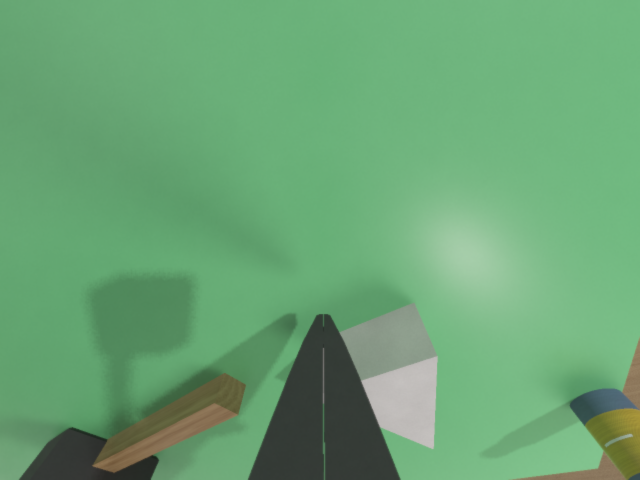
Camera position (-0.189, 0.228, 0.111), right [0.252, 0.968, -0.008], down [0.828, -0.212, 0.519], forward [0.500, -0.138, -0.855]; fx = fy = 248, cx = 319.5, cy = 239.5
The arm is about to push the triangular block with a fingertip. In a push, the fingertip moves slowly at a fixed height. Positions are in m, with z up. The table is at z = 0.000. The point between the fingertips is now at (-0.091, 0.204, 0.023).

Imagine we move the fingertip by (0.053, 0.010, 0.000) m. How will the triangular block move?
It slides, and turns counterclockwise by about 5° (seen from above).

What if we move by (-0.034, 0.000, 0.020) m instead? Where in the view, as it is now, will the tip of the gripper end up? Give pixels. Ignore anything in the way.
(301, 300)

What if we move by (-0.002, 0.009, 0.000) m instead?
(340, 312)

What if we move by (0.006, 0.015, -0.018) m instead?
(351, 296)

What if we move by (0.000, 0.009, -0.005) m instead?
(339, 307)

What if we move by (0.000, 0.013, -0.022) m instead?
(344, 284)
